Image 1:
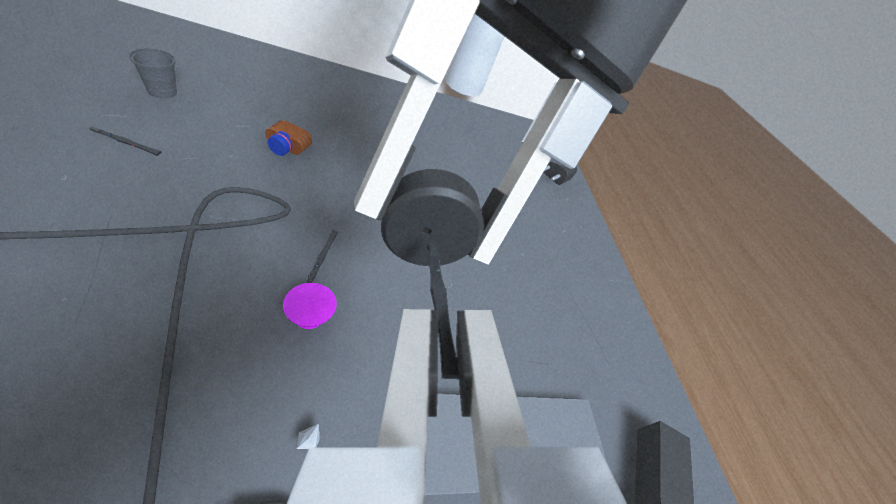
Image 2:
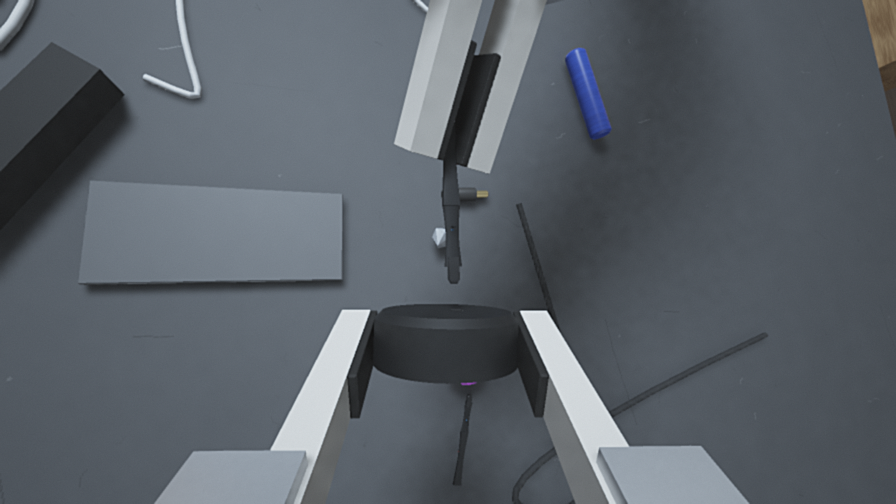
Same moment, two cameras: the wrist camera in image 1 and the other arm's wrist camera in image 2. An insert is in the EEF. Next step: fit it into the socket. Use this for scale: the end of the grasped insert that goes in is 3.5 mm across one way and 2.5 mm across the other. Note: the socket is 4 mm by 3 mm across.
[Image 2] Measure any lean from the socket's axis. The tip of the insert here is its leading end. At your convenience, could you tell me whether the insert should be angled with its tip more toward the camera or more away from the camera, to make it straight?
Toward

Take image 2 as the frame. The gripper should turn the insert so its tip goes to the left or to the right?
So the tip goes to the left.

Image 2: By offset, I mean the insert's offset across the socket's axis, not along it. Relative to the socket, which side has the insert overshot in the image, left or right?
Left

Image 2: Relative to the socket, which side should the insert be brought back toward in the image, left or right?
Right

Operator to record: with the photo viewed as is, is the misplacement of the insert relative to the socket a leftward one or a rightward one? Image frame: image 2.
Leftward

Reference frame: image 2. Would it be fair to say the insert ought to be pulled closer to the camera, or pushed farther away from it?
pushed

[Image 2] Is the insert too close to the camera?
Yes.

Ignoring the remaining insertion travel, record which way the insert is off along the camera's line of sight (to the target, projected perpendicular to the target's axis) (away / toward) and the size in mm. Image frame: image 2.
Toward, 1.5 mm
